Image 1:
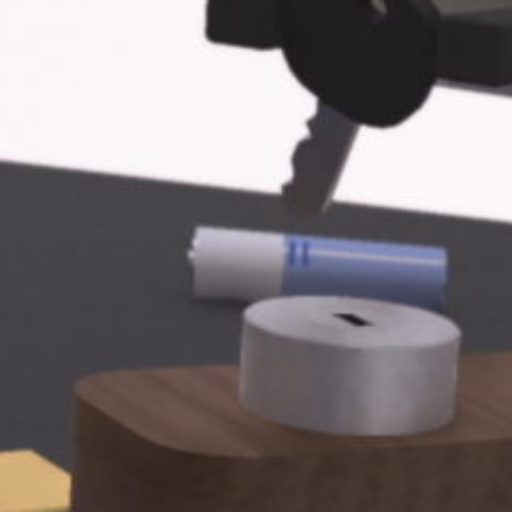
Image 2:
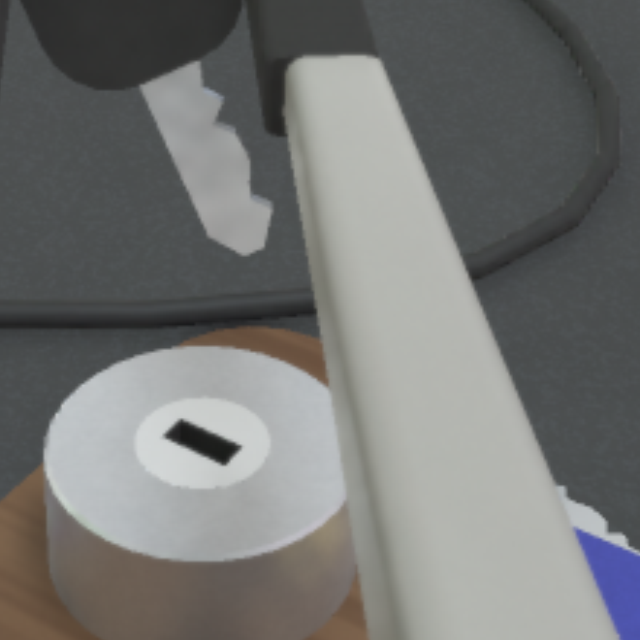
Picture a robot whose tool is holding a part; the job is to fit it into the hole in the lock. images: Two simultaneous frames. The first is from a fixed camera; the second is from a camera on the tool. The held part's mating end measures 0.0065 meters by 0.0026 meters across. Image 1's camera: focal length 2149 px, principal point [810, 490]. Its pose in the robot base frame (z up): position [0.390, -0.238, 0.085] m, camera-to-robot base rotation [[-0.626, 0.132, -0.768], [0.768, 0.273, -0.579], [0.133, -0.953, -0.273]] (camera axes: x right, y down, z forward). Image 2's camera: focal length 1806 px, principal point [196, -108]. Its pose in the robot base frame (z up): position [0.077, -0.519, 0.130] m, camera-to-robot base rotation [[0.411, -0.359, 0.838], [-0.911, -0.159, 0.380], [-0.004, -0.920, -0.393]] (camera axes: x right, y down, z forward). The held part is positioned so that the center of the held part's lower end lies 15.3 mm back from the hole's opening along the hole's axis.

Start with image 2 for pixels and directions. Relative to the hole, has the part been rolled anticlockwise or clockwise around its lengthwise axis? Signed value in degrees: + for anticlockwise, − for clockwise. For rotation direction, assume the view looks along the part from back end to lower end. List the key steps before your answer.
Across its lower end, its midline runs from [244, 252] to [263, 243]
Matched to the hole, that would run from [246, 249] to [261, 246]
So it's rolled about 37° anticlockwise
=> 37

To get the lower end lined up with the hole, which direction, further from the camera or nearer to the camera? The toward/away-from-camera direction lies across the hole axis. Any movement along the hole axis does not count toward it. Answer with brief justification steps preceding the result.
Image 2: lower end at [254, 248], hole at [202, 442]
Image 1: lower end at [298, 211], hole at [353, 320]
Let g be the gap along the axis, d the offset away from image 2's camera, and s the offset to the right in image 2
s ≈ 4.7 mm
In image 2 it looks 17.3 mm out along the axis: 0.77 g + 0.64 d - 0.01 s = 17.3
In image 1 it looks 13.6 mm out along the axis: 0.98 g - 0.2 d + 0.1 s = 13.6
Solving: g = 15.2 mm, d = 8.8 mm
=> nearer

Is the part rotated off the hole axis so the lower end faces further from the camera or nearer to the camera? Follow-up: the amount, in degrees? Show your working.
If it were straight, the part would be seen about 56° from end-on
It's seen about 76° from end-on
Its back end leans 76 - 56 = 20° further from the camera, so its lower end points nearer to the camera
=> 20° nearer

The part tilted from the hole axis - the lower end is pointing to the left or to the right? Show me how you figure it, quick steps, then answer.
Lower end at [254, 248]
20 mm back along its center line: [165, 54]
If it were straight, that would be at [256, 58]
The difference has a component of 91.6 px to the left
At about 11.01 px/mm, that's 91.6 / 11.01 = 8.3 mm
Its back end leans asin(8.3 / 20) = 25° that way, so its lower end points to the right
=> right

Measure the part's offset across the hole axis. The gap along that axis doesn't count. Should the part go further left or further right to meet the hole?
left

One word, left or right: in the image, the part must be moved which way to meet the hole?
left
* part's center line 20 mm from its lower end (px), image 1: [343, 94]
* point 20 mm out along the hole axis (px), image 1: [364, 175]
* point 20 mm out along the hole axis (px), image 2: [201, 260]
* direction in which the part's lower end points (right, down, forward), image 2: [0.41, 0.91, 0.05]
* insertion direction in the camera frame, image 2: [0.00, 0.92, 0.39]
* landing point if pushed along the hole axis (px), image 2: [252, 381]
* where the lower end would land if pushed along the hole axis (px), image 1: [290, 323]
